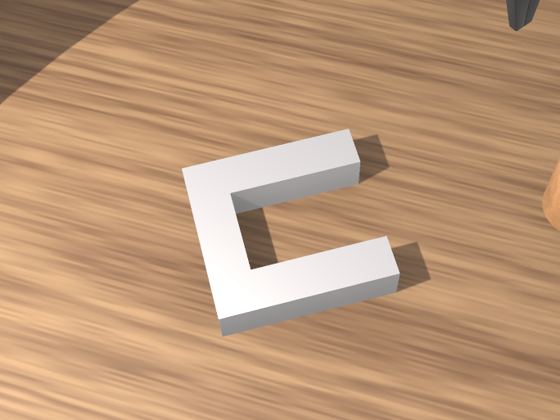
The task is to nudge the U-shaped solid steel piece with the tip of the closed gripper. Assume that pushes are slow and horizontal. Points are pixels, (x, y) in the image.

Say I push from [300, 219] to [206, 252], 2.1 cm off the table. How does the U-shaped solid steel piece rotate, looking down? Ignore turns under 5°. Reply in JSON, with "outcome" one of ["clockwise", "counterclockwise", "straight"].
{"outcome": "straight"}

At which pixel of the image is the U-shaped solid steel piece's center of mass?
[274, 232]
